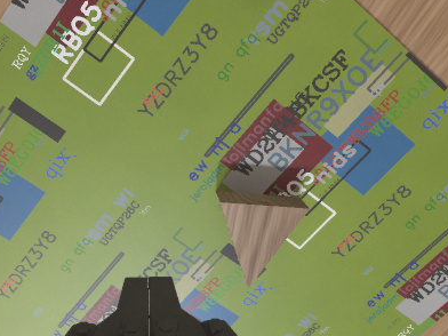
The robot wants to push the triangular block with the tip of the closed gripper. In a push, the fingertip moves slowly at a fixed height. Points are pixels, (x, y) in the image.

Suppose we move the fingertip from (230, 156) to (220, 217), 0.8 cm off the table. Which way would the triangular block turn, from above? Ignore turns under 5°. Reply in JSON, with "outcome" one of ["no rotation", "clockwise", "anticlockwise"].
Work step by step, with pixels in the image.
In the image, it goes mostly down.
The center of mass is at (255, 227).
The push's line passes left of the center of mass.
Pushing down, left of the center of mass, turns it counterclockwise.
Answer: {"outcome": "anticlockwise"}
